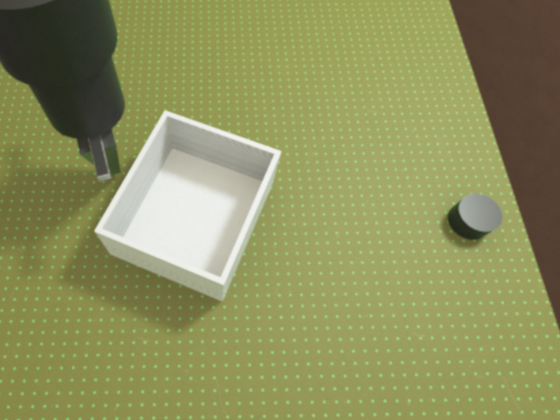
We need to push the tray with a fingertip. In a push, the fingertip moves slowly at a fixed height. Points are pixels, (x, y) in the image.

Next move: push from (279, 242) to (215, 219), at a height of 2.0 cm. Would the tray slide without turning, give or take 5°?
Yes
